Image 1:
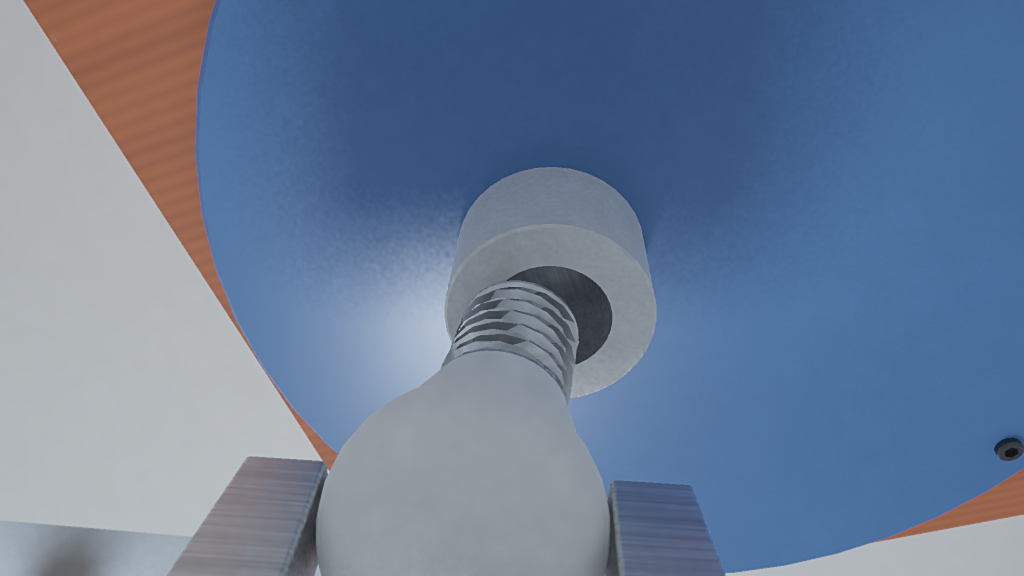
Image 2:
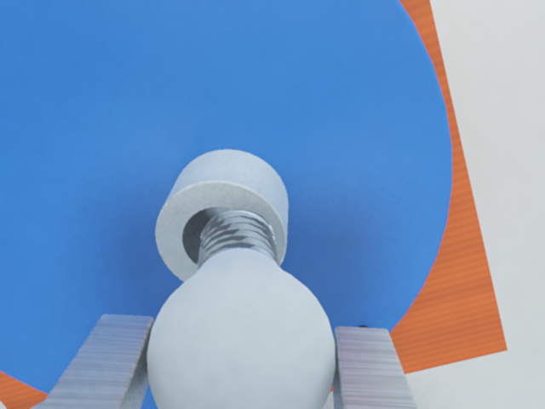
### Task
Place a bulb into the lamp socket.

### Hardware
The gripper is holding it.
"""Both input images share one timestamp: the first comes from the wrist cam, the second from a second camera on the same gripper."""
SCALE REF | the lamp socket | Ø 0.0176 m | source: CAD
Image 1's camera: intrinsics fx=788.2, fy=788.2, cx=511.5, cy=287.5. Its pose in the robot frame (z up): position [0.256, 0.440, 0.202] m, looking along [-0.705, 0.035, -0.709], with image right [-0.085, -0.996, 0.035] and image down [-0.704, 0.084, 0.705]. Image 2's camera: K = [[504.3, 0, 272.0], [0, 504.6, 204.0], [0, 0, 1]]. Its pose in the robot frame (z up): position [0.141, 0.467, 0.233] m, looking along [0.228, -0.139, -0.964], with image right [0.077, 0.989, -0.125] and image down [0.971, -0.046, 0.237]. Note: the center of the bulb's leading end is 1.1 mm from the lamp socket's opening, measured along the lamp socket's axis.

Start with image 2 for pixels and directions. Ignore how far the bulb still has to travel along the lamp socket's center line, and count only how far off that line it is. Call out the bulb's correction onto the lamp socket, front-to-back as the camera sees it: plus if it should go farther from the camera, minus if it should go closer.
+1.8 mm
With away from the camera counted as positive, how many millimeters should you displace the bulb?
1.8 mm
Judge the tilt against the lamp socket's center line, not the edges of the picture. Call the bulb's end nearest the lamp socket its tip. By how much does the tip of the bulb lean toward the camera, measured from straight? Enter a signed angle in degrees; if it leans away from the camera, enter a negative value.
-2°
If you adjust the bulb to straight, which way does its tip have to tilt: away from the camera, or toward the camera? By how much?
Toward the camera, 2 degrees
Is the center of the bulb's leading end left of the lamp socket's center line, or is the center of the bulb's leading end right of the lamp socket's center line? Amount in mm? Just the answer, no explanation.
Right, 3.7 mm
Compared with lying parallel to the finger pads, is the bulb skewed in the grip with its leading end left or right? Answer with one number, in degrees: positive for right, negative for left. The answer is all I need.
-7
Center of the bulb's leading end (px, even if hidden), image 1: (521, 328)
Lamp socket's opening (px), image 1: (549, 319)
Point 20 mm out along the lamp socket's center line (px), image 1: (548, 414)
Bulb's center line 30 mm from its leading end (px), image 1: (476, 484)
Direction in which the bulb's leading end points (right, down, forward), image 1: [0.17, -0.52, 0.84]
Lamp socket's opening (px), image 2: (220, 241)
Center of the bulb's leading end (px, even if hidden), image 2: (237, 240)
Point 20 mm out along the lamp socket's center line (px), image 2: (206, 295)
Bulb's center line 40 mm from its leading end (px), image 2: (243, 374)
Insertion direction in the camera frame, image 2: [0.04, -0.45, 0.89]
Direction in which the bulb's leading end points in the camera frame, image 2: [-0.08, -0.45, 0.89]
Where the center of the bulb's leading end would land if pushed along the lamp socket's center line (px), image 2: (238, 238)
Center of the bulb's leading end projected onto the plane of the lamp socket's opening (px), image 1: (521, 323)
